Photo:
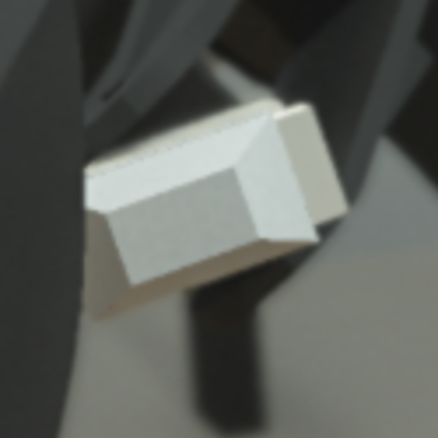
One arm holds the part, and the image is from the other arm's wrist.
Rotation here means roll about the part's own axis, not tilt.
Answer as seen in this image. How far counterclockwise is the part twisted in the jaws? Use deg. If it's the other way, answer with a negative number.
-25
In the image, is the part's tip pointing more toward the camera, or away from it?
Toward
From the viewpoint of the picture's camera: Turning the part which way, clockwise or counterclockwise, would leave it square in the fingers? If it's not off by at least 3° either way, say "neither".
Counterclockwise
